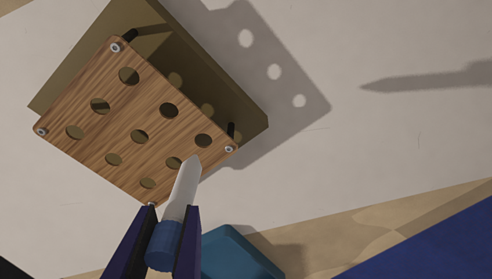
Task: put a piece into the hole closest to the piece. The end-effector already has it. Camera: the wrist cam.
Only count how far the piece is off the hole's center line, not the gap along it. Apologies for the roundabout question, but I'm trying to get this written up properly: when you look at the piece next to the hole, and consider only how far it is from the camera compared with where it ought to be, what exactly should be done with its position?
Move it farther from the camera
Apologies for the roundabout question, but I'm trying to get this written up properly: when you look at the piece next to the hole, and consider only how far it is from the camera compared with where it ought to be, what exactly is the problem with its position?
It's too close to the camera
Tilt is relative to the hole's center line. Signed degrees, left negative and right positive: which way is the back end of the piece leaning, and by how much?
-2°
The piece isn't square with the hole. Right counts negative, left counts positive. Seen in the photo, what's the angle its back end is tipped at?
2°
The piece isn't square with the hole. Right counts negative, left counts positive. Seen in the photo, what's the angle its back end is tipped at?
2°
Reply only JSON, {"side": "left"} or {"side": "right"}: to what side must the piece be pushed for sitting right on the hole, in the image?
{"side": "right"}
